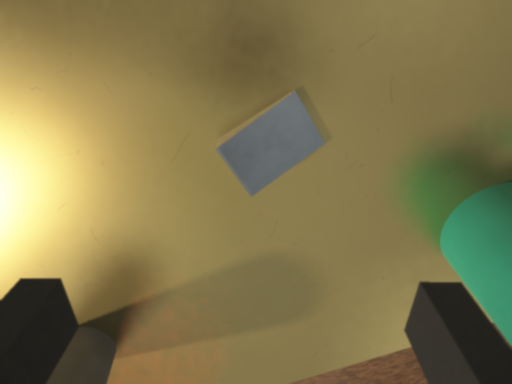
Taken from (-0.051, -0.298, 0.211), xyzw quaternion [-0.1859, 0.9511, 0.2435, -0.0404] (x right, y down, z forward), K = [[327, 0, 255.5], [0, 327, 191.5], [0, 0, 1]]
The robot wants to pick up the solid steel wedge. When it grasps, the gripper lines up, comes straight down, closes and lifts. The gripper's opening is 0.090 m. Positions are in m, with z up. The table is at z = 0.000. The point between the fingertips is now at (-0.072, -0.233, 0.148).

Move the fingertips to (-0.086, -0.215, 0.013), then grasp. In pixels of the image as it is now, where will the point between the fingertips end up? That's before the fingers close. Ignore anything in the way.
(261, 167)

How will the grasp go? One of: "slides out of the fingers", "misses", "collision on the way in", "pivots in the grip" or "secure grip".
slides out of the fingers

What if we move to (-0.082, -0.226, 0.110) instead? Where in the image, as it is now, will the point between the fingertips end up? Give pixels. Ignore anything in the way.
(264, 244)

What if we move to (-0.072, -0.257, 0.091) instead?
(269, 146)
